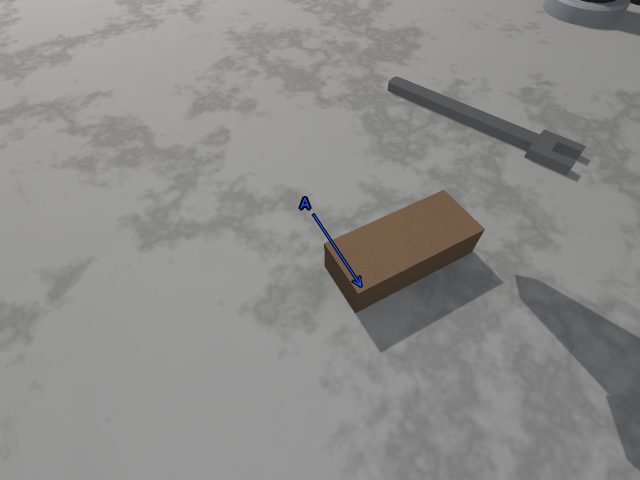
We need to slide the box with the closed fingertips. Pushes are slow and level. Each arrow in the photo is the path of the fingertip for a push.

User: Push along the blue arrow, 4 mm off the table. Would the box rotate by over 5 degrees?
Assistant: Yes
